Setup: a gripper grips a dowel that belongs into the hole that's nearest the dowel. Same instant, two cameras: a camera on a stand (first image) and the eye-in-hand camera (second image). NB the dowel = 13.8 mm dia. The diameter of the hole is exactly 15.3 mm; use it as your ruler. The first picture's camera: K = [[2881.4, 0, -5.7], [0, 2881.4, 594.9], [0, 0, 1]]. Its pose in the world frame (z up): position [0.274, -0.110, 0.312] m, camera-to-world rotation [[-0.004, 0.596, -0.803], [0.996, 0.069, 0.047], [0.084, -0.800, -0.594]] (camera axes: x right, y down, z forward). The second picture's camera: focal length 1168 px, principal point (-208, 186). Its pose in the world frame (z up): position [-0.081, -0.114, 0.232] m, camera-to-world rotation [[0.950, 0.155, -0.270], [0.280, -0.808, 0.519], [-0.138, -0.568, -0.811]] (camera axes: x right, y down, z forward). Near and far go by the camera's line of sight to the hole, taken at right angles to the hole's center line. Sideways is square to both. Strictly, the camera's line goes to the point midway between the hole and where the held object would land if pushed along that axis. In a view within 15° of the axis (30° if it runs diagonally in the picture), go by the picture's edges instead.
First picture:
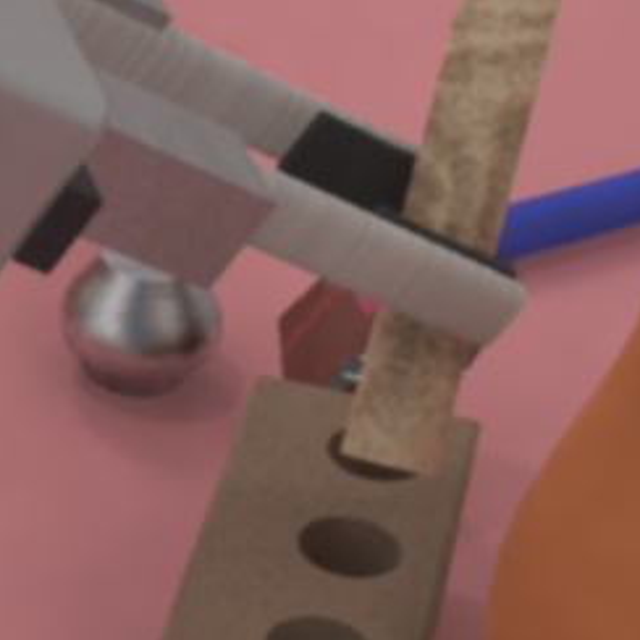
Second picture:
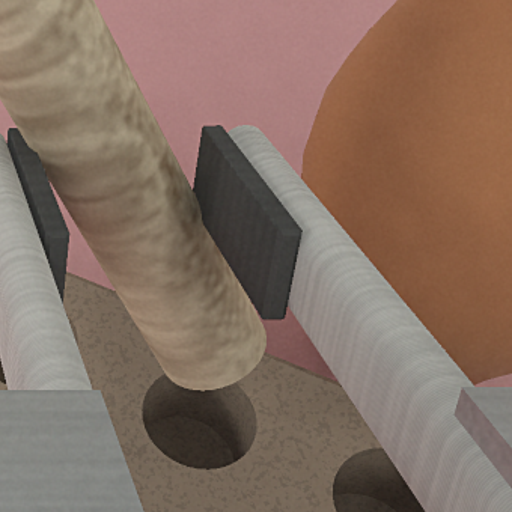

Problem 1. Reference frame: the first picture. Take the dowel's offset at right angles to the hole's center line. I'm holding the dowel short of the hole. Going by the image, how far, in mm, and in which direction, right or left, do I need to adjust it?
3 mm, left
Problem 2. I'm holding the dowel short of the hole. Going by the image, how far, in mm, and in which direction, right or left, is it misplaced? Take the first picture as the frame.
3 mm, right
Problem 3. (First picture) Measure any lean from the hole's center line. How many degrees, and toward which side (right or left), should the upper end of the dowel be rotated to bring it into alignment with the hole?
3° to the left
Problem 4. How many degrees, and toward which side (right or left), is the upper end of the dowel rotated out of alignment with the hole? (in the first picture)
3° to the right
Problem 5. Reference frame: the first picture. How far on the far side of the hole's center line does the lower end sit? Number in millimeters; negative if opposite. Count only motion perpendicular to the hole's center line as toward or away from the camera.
+1
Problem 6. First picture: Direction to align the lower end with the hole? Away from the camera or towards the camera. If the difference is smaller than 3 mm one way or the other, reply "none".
none
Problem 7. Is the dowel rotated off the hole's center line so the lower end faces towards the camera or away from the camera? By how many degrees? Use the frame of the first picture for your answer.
30 deg towards
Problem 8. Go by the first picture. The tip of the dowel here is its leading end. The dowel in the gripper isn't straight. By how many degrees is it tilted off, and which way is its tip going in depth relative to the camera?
30°, tip toward the camera
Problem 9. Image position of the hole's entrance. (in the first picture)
(349, 546)
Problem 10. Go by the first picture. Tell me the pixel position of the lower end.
(388, 463)
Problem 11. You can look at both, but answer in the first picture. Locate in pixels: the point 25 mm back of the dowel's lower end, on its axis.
(433, 291)
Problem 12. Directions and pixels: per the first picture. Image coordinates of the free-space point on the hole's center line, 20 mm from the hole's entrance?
(371, 431)
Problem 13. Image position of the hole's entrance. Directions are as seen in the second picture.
(198, 416)
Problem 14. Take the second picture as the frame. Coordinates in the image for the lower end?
(212, 347)
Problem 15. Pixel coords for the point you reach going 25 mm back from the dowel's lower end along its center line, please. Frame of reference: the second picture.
(139, 217)
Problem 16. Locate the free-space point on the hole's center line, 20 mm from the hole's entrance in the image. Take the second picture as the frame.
(222, 351)
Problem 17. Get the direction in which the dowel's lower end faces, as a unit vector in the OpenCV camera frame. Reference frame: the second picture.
[0.53, 0.70, 0.49]
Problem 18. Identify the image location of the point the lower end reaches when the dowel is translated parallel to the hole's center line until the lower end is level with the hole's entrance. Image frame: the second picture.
(196, 394)
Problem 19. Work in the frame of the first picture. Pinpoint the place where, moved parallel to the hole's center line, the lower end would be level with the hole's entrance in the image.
(371, 546)
